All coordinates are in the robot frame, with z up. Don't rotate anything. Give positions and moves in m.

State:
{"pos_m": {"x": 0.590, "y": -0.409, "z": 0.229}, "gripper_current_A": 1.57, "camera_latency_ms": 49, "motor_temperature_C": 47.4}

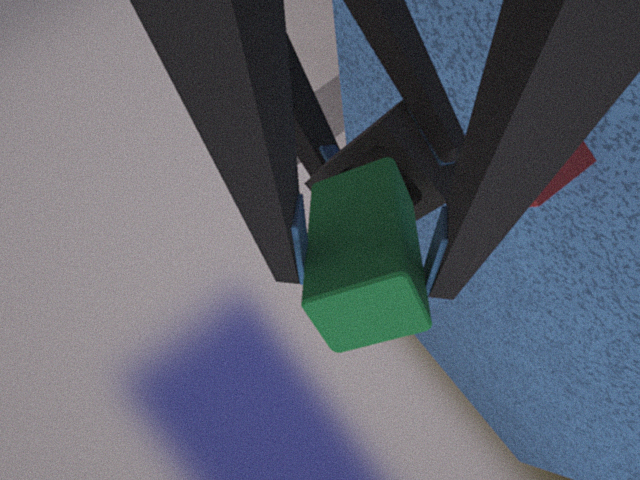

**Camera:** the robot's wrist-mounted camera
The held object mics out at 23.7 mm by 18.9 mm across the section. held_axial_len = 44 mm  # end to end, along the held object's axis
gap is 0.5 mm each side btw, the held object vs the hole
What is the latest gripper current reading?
1.57 A
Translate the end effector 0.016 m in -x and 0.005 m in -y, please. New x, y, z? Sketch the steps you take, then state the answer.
Now at {"x": 0.590, "y": -0.409, "z": 0.229}
Move by {"x": -0.016, "y": -0.005, "z": 0.000}
x: 0.590 - 0.016 = 0.574
y: -0.409 - 0.005 = -0.414
z: 0.229 + 0.000 = 0.229
So: {"x": 0.574, "y": -0.414, "z": 0.229}
